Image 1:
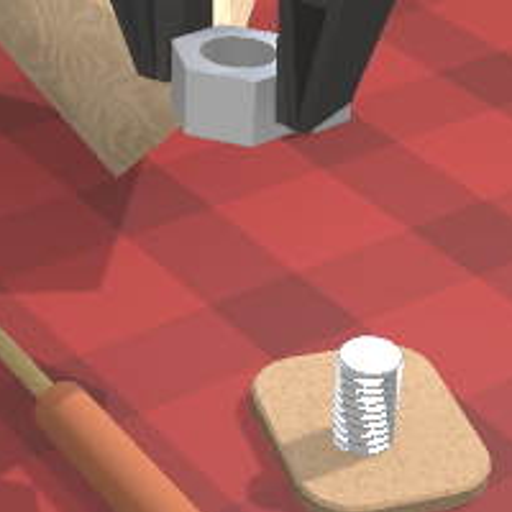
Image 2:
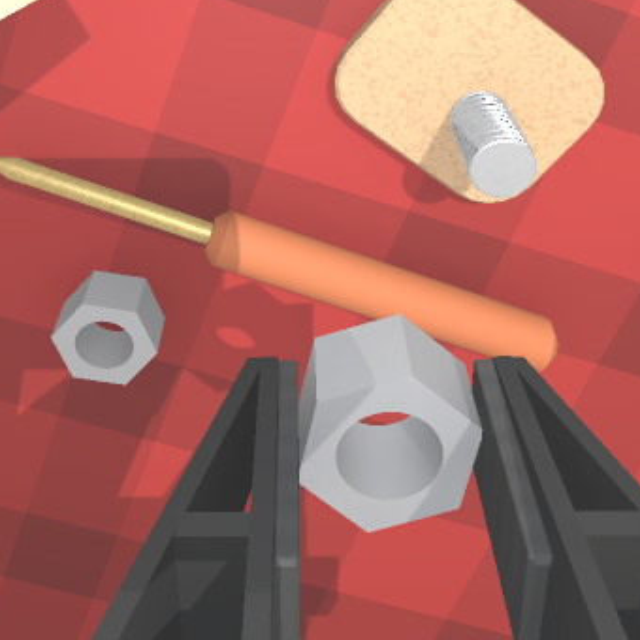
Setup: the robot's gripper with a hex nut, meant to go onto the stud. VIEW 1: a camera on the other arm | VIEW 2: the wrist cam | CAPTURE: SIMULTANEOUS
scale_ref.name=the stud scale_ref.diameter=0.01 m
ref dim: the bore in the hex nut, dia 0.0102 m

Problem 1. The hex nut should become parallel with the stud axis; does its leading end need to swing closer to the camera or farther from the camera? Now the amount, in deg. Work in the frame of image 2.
Closer, 3.4 deg
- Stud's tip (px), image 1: (370, 354)
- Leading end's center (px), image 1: (235, 117)
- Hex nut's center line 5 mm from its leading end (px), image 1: (237, 79)
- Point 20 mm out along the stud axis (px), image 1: (382, 230)
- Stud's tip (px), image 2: (503, 170)
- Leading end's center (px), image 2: (379, 385)
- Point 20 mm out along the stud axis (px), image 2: (548, 266)
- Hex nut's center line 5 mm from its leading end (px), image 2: (385, 425)
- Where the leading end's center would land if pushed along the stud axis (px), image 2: (356, 202)
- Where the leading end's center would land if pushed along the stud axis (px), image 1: (234, 322)
